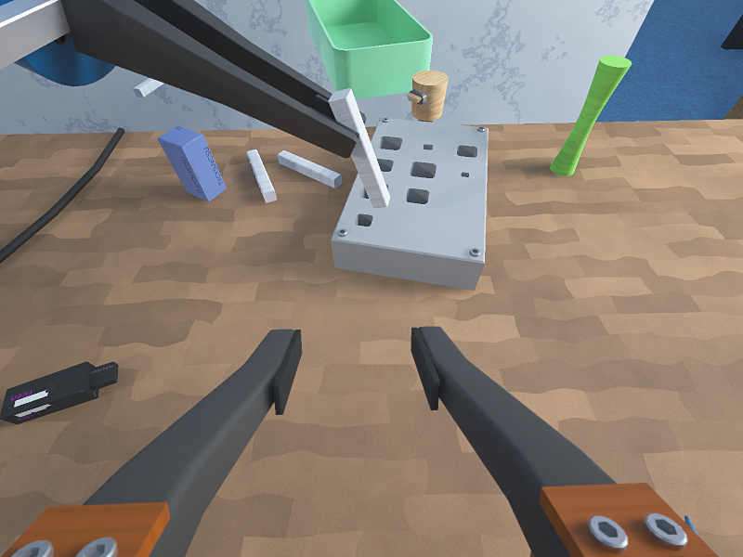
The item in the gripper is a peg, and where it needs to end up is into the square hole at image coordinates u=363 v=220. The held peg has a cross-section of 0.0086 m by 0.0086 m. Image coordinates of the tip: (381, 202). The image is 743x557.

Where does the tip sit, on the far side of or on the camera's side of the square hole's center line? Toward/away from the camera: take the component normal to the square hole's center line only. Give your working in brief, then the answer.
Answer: Tip at (381, 202), square hole at (363, 220)
Gap along the axis ≈ 16.4 mm
Pushed straight in, it lands at (381, 224)
Its miss has a component of 5.0 px towards the camera
Scale that way ≈ 1.21 px/mm
Offset = 5.0 / 1.21 = 4.1 mm
Answer: Camera's side

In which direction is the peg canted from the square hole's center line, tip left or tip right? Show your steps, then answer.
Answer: Tip at (381, 202)
50 mm back along its center line: (346, 112)
If it were straight, that would be at (382, 107)
The difference has a component of 36.1 px left
At about 2.38 px/mm, that's 36.1 / 2.38 = 15.2 mm
Its top leans asin(15.2 / 50) = 18° that way, so its tip points right
Answer: Right

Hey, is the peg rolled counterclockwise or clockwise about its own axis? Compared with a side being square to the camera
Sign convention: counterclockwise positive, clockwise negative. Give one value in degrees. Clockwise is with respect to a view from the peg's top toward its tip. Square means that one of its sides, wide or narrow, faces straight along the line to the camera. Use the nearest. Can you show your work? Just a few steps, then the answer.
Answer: Across its tip, its midline runs from (374, 203) to (389, 201)
Square to the camera, that would run from (374, 205) to (389, 199)
So it's rolled about 26° clockwise
Answer: -26

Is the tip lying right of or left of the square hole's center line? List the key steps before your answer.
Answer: Tip at (381, 202), square hole at (363, 220)
Gap along the axis ≈ 16.4 mm
Pushed straight in, it lands at (381, 224)
Its miss has a component of 17.4 px right
Scale that way ≈ 1.74 px/mm
Offset = 17.4 / 1.74 = 10.0 mm
Answer: Right
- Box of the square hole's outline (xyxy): [353, 213, 373, 227]
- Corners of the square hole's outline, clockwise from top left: (357, 213), (373, 215), (370, 227), (353, 224)
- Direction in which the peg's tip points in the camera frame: [0.32, 0.60, 0.73]
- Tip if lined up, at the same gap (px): (362, 197)
